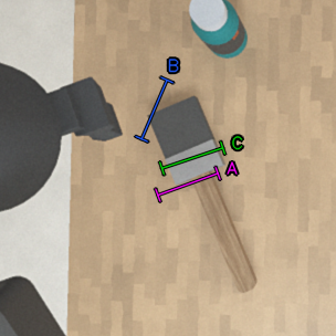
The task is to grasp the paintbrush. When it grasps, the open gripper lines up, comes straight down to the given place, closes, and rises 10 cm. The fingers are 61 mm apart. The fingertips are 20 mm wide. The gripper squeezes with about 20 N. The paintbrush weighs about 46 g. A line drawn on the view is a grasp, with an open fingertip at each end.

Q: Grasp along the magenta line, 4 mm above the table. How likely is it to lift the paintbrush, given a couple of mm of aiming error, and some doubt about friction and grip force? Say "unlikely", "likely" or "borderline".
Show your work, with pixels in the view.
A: Open fingertips: [157, 195] and [217, 173]
Way in: a finger hits the paintbrush at [213, 163].
Answer: unlikely
